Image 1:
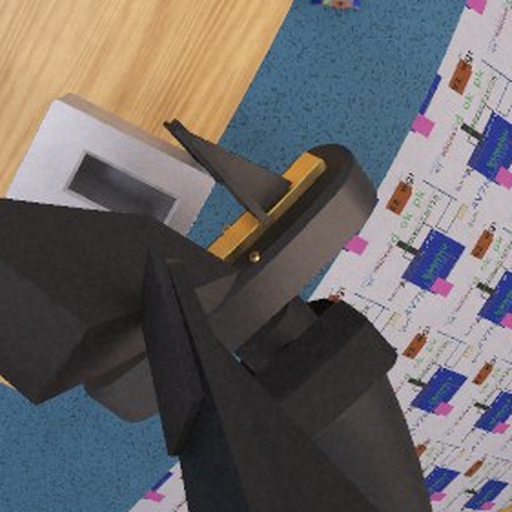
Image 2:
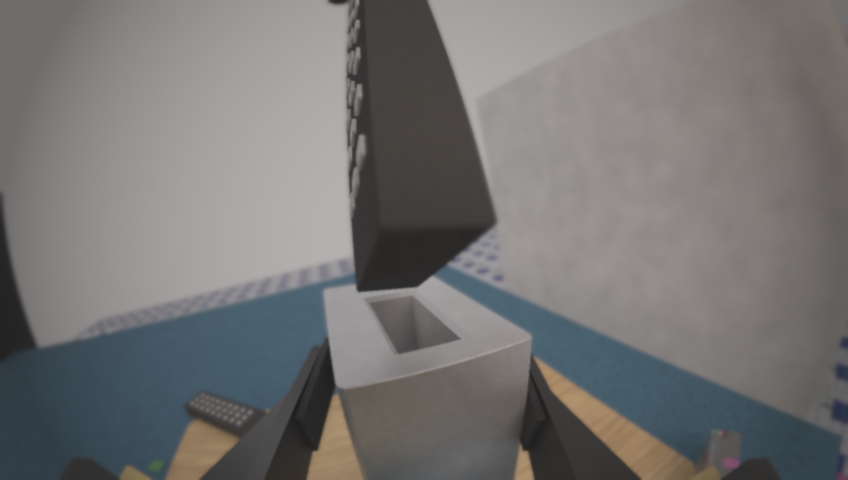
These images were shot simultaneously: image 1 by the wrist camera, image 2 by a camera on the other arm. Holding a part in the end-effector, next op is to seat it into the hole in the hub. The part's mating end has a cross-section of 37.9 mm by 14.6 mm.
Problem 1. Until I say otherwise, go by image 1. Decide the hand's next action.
Tilt the part's rear end 17.6° right and 21.1° farther from the camera, pivoting on its tip. Move the part 18.0 mm left and 23.0 mm closer to the camera. Then push it straight in.
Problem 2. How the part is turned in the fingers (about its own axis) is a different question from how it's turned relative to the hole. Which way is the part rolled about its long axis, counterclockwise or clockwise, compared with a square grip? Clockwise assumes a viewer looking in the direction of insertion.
Clockwise
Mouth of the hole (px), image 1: (122, 195)
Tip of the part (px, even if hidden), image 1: (184, 260)
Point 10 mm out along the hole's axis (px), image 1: (122, 201)
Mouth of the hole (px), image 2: (407, 314)
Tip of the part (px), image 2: (407, 269)
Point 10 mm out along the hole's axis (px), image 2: (403, 280)
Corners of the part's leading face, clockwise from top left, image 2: (385, 230), (494, 227), (417, 287), (358, 292)
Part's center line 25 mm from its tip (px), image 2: (391, 148)
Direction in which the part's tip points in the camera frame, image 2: [0.14, 0.94, -0.31]
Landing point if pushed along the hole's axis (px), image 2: (416, 370)
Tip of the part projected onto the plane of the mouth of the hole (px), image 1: (179, 242)
